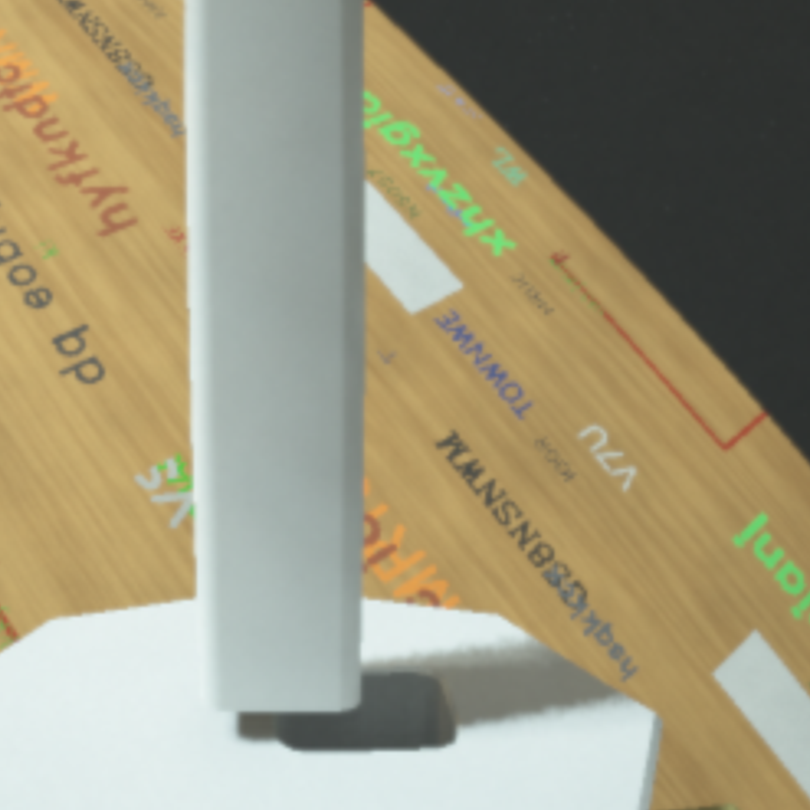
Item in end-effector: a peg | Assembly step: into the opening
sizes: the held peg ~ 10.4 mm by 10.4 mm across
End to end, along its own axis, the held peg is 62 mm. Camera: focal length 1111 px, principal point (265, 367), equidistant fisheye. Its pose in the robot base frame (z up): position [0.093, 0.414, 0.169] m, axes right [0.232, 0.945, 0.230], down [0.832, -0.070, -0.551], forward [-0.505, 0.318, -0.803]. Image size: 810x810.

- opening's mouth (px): (365, 706)
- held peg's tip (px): (281, 675)
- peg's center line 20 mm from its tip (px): (278, 388)
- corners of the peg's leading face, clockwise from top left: (210, 644), (353, 643), (361, 710), (199, 711)
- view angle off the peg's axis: 64 deg
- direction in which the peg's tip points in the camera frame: [0.01, 0.98, 0.18]
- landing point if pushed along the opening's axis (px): (281, 708)

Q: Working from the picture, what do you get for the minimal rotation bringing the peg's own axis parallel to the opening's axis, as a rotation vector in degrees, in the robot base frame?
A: [0, 0, 0]

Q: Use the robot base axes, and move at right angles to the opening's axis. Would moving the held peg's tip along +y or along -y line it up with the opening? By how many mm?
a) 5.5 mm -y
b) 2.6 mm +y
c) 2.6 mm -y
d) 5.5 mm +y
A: d

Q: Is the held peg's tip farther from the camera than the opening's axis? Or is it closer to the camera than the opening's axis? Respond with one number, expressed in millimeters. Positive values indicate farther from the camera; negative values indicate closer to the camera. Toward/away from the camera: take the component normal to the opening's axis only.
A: -0.3

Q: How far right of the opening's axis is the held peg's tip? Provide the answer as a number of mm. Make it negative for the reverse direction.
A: -5.8

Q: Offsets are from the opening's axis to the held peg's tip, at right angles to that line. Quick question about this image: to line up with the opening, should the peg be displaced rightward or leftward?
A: It should be displaced rightward.
